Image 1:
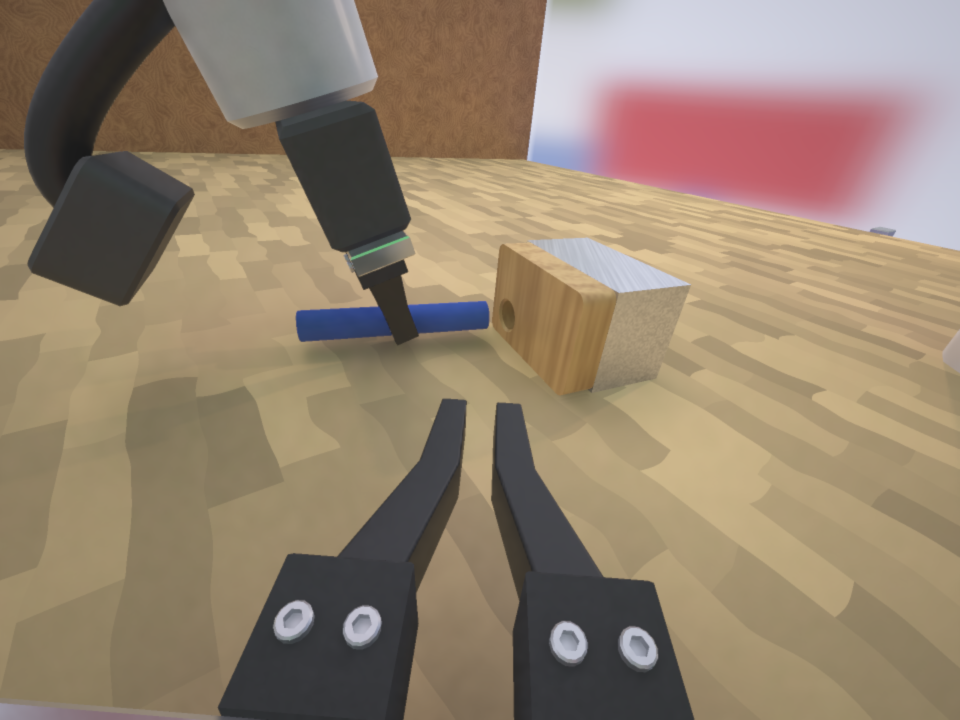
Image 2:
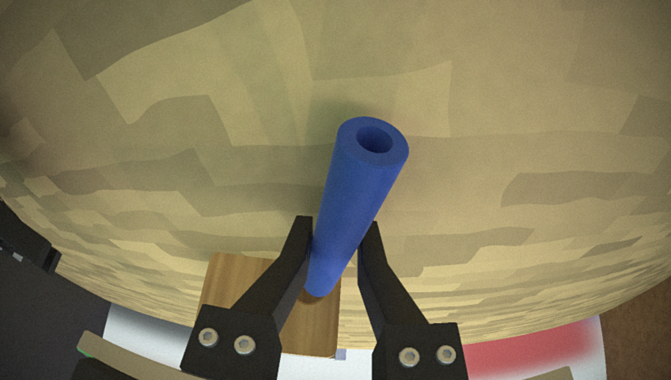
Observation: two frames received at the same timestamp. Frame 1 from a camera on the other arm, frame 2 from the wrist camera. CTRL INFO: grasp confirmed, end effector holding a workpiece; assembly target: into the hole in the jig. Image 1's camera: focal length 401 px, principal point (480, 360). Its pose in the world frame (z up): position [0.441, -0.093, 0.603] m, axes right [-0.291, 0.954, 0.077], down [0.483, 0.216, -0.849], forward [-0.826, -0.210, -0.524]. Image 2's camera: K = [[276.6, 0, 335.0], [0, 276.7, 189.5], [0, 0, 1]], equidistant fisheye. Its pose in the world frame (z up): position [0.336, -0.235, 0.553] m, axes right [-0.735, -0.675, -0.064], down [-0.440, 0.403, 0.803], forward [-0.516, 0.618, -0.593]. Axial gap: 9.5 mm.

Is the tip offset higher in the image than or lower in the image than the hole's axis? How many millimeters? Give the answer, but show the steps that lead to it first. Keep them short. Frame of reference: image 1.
Tip at (485, 315), hole at (506, 315)
Gap along the axis ≈ 9.5 mm
Pushed straight in, it lands at (502, 313)
Its miss has a component of 3.0 px toward the top of the picture
Scale that way ≈ 1.97 px/mm
Offset = 3.0 / 1.97 = 1.5 mm
Answer: 1.5 mm higher
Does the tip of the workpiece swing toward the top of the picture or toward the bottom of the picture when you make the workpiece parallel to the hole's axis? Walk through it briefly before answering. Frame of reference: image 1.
Tip at (485, 315)
50 mm back along its center line: (384, 321)
If it were straight, that would be at (386, 326)
The difference has a component of 6.1 px toward the top of the picture
At about 2.16 px/mm, that's 6.1 / 2.16 = 2.8 mm
Its back end leans asin(2.8 / 50) = 3° that way, so its tip points toward the bottom of the picture
Answer: up
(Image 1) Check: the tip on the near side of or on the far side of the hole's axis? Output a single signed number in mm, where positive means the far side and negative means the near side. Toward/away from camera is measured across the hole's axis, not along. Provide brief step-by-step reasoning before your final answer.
Image 1: tip at (485, 315), hole at (506, 315)
Image 2: tip at (318, 281), hole at (308, 288)
Let g be the gap along the axis, d the offset away from image 1's camera, and s the offset downward in image 1
s ≈ -1.5 mm
In image 1 it looks 10.6 mm out along the axis: 0.89 g + 0.45 d = 10.6
In image 2 it looks 5.1 mm across the axis (right is positive): 0.98 d - 0.19 s = 5.1
Solving: g = 9.4 mm, d = 4.9 mm
Answer: 4.9
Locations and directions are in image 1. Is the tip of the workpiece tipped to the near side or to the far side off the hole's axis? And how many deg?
7° to the near side
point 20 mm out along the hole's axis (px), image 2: (306, 275)
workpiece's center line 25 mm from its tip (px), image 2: (326, 262)
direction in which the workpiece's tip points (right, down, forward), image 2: [-0.17, 0.58, 0.79]
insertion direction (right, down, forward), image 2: [-0.03, 0.59, 0.81]
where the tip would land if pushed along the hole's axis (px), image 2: (319, 287)
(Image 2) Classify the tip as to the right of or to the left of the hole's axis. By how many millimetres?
5.1 mm right
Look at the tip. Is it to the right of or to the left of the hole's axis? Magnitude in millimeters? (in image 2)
5.1 mm right
